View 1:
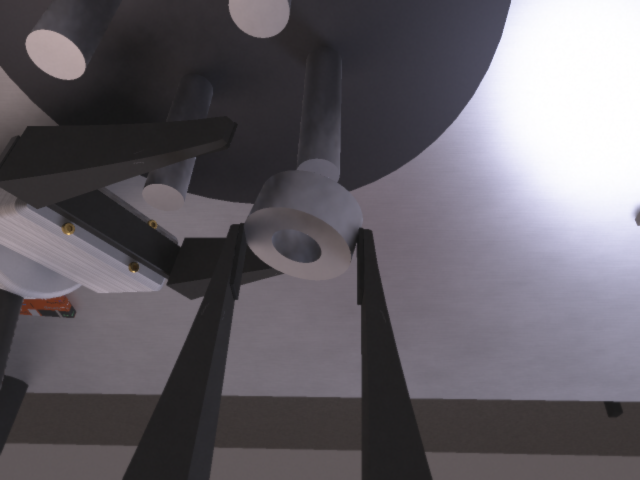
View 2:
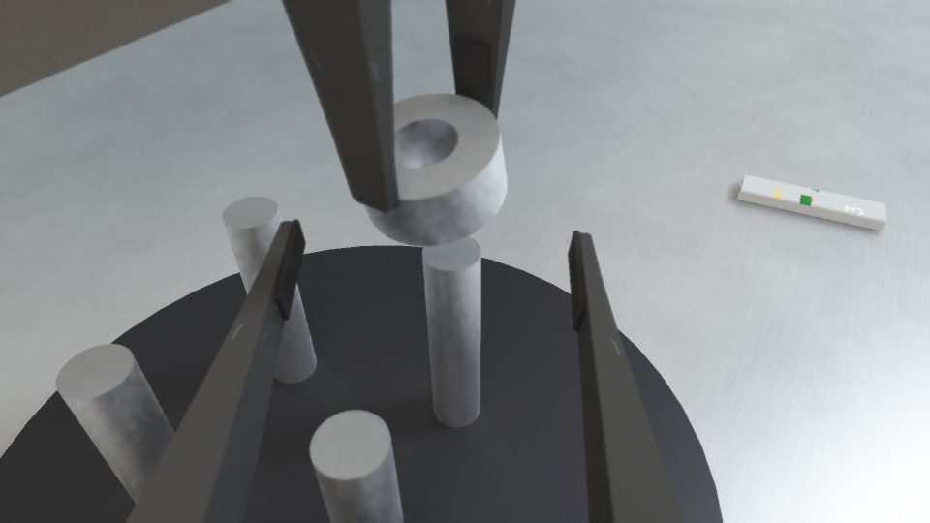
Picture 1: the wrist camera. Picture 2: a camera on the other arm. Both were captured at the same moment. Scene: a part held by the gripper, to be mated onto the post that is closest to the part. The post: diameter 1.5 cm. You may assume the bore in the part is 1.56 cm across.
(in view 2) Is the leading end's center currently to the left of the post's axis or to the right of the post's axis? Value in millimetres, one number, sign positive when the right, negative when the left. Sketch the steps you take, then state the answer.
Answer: Leading end at [436, 191], post at [451, 251]
Gap along the axis ≈ 18.2 mm
Pushed straight on, it lands at [439, 250]
Its miss has a component of 12.2 px to the left
Scale that way ≈ 3.93 px/mm
Offset = 12.2 / 3.93 = 3.1 mm
Answer: -3.1
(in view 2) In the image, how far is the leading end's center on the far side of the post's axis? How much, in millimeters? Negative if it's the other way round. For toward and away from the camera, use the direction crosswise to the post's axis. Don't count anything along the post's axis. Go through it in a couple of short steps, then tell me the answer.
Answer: View 2: leading end at [436, 191], post at [451, 251]
View 1: leading end at [311, 209], post at [317, 174]
Let g be the gap along the axis, d the offset away from view 2's camera, and s the offset to the right in view 2
s ≈ -3.1 mm
In view 2 it looks 14.3 mm out along the axis: 0.77 g + 0.64 d + 0.01 s = 14.3
In view 1 it looks 11.0 mm out along the axis: 0.71 g - 0.43 d + 0.56 s = 11.0
Solving: g = 18.2 mm, d = 0.5 mm
Answer: 0.5
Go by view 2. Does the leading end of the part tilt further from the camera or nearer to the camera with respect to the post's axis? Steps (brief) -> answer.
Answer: If it were straight, the part would be seen about 56° from end-on
It's seen about 46° from end-on
Its rear end leans 56 - 46 = 10° nearer to the camera, so its leading end points further from the camera
Answer: further
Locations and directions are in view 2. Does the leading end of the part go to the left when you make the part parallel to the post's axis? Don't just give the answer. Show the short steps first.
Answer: Leading end at [436, 191]
10 mm back along its center line: [427, 160]
If it were straight, that would be at [434, 154]
The difference has a component of 6.8 px to the left
At about 4.45 px/mm, that's 6.8 / 4.45 = 1.5 mm
Its rear end leans asin(1.5 / 10) = 9° that way, so its leading end points to the right
Answer: yes
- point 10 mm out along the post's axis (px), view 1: [316, 196]
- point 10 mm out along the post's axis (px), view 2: [450, 220]
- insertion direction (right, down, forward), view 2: [0.01, 0.76, 0.65]
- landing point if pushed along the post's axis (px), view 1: [313, 168]
